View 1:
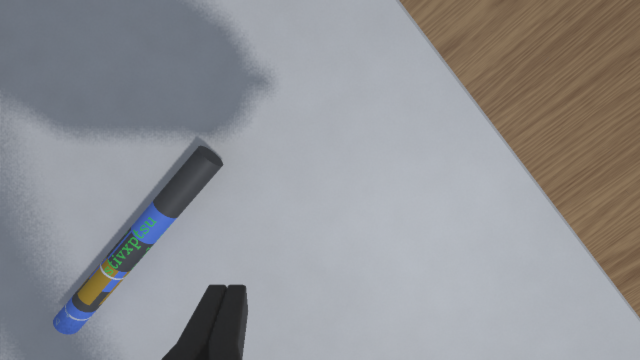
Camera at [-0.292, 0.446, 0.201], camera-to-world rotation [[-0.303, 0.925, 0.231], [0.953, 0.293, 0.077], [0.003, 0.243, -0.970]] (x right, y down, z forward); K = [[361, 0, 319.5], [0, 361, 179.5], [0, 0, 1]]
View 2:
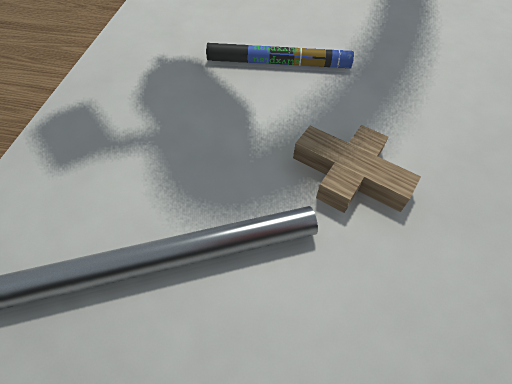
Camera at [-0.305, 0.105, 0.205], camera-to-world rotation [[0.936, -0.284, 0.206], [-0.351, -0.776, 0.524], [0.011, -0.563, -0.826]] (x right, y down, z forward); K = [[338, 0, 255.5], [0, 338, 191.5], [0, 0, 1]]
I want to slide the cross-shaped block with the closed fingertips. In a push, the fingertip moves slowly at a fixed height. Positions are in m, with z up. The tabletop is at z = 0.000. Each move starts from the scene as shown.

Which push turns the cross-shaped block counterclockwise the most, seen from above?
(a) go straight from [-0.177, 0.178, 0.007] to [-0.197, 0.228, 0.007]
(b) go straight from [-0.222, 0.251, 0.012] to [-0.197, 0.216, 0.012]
(b)

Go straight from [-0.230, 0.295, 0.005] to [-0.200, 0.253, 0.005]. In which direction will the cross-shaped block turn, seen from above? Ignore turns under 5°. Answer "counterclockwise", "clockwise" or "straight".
straight

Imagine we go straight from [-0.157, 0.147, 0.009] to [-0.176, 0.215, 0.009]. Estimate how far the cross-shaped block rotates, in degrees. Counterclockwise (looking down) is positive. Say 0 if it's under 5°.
6

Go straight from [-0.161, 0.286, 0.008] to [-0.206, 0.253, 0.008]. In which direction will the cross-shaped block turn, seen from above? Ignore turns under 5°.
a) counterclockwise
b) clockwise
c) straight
a

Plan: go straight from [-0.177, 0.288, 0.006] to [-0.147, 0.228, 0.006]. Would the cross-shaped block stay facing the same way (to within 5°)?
No

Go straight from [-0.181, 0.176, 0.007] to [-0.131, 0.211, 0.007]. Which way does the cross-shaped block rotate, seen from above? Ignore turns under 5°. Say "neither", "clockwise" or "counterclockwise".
counterclockwise

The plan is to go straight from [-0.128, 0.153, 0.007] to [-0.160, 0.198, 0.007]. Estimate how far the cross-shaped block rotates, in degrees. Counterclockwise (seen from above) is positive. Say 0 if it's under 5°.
0

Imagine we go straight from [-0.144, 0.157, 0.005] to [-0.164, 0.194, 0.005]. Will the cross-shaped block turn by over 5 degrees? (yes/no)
no

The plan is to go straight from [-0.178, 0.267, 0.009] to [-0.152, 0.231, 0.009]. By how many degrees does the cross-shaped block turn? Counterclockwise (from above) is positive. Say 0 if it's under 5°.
-36
